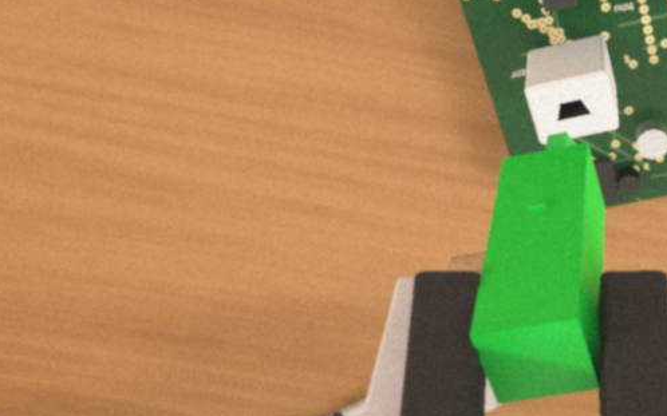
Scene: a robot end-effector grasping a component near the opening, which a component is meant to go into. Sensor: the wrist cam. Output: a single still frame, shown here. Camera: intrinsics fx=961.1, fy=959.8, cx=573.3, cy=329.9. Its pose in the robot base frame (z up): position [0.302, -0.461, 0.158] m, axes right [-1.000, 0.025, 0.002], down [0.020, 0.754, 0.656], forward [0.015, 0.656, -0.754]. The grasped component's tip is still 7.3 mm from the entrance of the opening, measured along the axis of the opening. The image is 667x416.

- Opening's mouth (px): [572, 109]
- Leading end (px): [558, 139]
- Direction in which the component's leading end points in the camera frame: [0.04, -0.65, 0.76]
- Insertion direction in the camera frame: [0.00, -0.66, 0.75]
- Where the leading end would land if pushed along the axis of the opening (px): [559, 115]
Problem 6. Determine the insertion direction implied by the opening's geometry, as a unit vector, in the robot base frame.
[0.00, 0.00, -1.00]
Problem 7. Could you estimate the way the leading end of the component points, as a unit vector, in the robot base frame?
[-0.04, 0.01, -1.00]
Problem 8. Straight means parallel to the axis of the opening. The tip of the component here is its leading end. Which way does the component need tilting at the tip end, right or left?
Left
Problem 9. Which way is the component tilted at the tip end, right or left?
Right
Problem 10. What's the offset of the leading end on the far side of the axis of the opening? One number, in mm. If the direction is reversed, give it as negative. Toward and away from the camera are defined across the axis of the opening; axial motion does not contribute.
1.1
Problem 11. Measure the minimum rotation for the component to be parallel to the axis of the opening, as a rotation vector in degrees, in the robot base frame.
[-1, -2, 0]
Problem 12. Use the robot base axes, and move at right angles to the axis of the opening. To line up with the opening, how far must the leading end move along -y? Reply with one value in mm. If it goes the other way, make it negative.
1.0
